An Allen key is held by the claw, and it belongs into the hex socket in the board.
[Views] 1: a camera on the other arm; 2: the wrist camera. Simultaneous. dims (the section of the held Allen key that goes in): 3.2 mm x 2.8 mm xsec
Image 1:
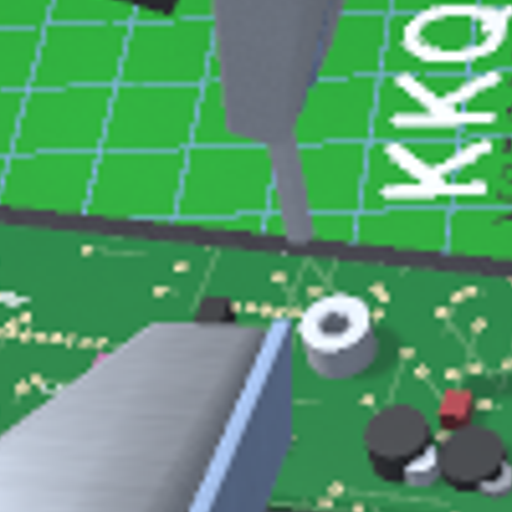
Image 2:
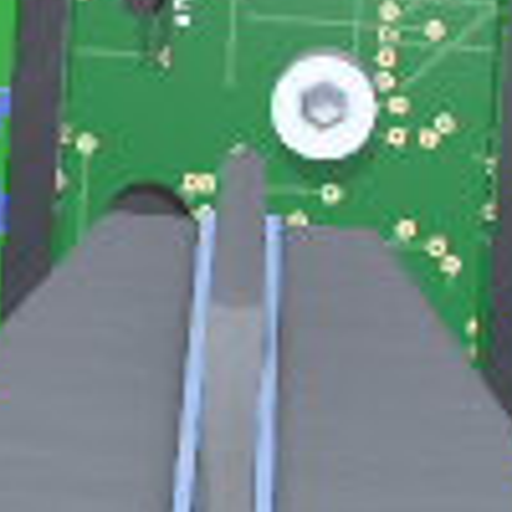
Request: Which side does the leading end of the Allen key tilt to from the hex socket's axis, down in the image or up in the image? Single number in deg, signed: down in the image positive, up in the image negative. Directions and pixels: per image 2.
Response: -1
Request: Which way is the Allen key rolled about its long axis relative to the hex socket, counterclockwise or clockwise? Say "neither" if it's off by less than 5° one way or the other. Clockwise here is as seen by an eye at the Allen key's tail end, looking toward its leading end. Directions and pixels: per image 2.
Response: neither
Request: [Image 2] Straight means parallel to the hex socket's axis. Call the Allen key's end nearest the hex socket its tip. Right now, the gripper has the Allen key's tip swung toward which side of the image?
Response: Left
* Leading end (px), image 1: [300, 235]
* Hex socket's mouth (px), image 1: [334, 322]
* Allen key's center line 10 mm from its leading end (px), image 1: [286, 165]
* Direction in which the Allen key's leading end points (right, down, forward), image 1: [0.03, 0.78, 0.62]
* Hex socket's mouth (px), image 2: [323, 108]
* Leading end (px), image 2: [243, 170]
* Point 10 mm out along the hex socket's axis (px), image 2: [317, 132]
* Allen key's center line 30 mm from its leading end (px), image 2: [236, 292]
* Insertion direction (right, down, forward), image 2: [0.07, -0.04, 1.00]
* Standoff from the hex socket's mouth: 20 mm
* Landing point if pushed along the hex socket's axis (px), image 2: [263, 118]
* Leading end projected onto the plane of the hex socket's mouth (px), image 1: [332, 355]
